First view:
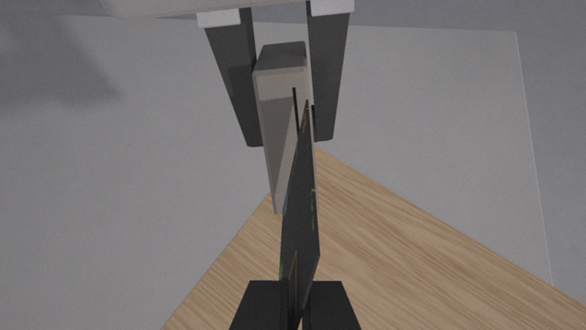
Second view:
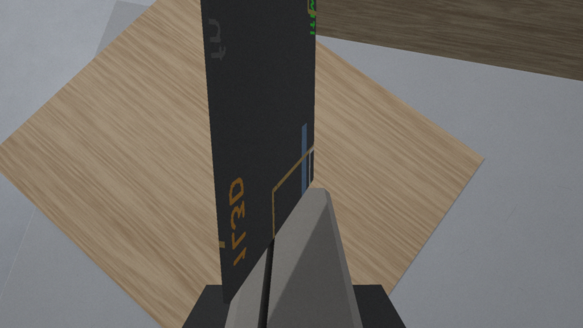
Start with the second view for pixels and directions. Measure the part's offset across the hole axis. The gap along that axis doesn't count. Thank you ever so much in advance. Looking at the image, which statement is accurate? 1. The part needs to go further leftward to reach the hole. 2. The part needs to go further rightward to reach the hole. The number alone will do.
1
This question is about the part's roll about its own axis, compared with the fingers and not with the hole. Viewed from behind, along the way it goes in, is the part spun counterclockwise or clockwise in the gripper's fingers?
clockwise
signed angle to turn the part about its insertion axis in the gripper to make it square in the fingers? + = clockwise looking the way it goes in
-10.6°
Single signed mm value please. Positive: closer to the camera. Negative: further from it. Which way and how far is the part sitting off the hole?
-2.1
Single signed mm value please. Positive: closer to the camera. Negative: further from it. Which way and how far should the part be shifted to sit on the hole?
2.1
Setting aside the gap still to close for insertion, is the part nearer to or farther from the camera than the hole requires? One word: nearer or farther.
farther
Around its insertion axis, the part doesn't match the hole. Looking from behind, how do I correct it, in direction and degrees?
Counter-clockwise by 16.4°
